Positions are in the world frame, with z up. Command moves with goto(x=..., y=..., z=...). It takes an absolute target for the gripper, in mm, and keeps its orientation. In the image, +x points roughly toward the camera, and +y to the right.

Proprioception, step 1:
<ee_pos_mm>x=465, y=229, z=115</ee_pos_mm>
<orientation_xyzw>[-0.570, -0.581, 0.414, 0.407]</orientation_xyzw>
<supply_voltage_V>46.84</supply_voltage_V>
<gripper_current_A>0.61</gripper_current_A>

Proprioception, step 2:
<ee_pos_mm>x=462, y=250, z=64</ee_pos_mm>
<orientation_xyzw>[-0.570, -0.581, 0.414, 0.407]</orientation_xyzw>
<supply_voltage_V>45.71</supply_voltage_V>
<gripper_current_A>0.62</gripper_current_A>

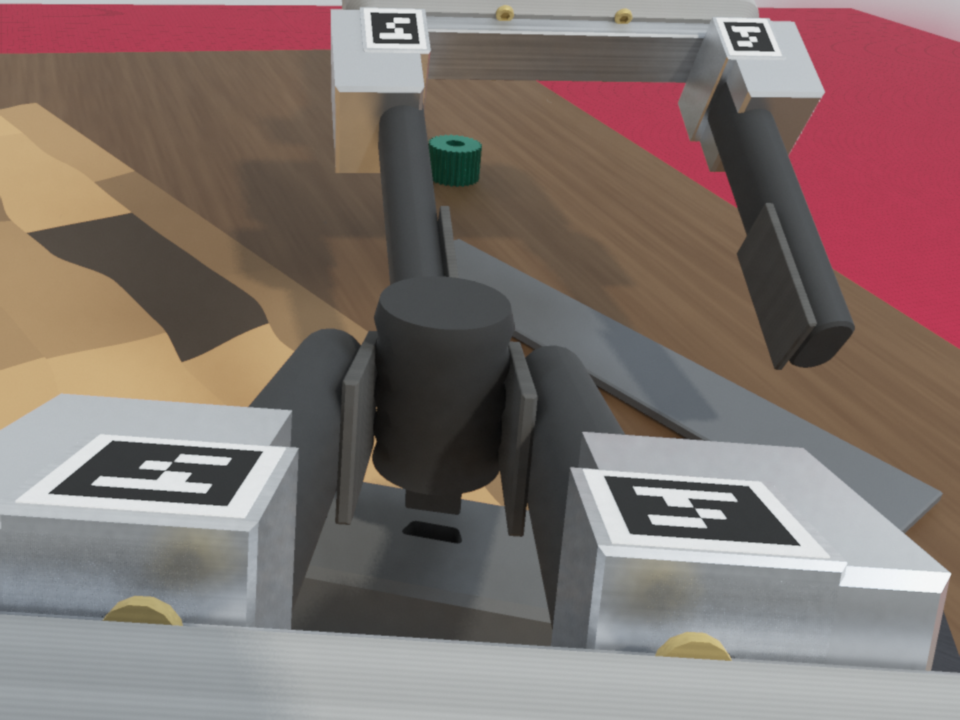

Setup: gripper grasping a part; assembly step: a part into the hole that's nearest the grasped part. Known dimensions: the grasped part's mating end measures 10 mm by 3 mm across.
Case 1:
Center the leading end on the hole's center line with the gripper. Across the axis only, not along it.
goto(x=460, y=250, z=64)
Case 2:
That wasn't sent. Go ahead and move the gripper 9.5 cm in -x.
goto(x=367, y=250, z=64)
